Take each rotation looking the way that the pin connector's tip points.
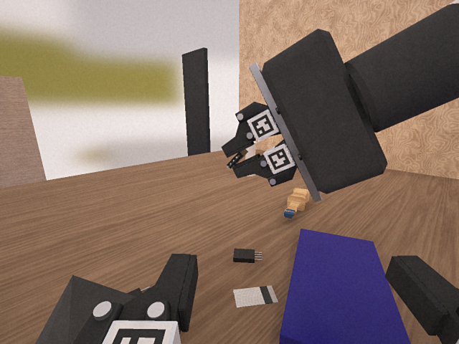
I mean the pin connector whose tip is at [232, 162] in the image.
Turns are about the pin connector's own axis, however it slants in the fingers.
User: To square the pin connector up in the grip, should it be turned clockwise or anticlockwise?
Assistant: Anticlockwise

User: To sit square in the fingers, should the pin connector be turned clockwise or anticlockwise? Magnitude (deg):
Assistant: Anticlockwise, 19 deg

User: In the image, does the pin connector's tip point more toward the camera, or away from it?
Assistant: Toward
